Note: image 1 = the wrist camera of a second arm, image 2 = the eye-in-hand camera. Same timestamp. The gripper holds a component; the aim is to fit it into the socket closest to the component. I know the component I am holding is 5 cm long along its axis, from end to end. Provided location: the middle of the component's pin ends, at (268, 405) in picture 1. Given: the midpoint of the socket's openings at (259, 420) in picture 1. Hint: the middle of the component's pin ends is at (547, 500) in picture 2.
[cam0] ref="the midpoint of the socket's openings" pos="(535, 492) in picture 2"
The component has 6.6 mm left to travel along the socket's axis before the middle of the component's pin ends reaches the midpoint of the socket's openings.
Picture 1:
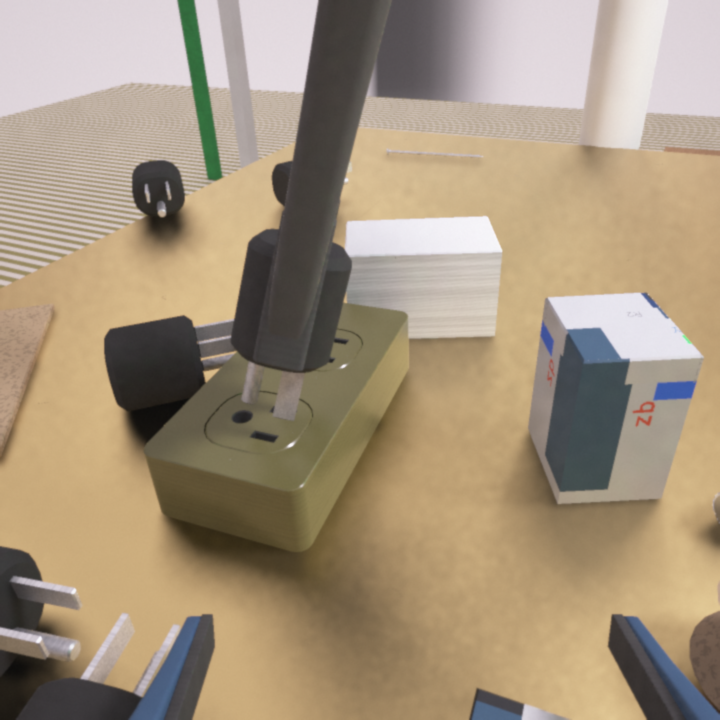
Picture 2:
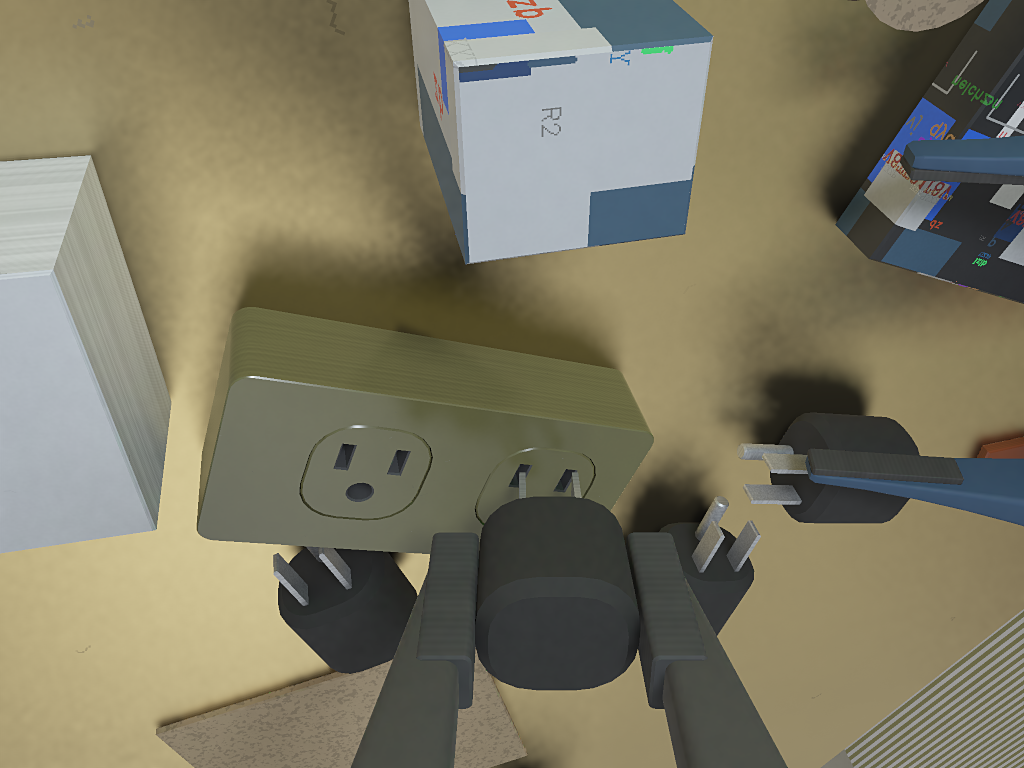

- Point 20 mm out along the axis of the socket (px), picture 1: (250, 366)
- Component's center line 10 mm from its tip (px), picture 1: (275, 375)
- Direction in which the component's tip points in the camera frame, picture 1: [-0.24, 0.91, 0.34]
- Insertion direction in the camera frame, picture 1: [0.04, 0.84, 0.55]
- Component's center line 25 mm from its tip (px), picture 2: (552, 563)
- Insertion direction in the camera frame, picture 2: [-0.22, -0.65, 0.73]
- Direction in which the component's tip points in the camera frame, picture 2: [0.00, -0.43, 0.90]
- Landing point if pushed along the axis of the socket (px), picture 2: (541, 481)
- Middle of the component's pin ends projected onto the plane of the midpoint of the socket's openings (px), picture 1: (271, 422)
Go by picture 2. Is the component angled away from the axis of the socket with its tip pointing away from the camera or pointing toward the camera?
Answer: Away
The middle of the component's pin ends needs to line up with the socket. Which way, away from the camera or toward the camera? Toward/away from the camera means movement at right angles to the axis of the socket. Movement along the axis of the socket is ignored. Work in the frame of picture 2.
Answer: Away
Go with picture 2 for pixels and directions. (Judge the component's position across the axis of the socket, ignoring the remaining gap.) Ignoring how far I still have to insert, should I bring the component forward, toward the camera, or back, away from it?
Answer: I should bring it back.
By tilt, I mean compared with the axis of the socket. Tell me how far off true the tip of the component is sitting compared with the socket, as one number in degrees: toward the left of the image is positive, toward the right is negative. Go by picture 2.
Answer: -8°
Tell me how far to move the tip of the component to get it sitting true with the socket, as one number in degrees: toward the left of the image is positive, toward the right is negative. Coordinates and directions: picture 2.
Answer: 8°
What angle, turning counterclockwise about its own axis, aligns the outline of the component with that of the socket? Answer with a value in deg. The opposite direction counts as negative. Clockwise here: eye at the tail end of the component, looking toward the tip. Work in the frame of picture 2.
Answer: -20
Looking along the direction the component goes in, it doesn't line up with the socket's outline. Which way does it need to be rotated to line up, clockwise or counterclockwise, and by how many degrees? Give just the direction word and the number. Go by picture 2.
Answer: clockwise 20
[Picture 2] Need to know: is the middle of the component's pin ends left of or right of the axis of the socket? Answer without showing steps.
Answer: Right
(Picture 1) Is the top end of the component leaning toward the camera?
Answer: No
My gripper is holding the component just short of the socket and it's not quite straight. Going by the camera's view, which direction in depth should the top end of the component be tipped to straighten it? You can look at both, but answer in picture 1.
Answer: Toward the camera
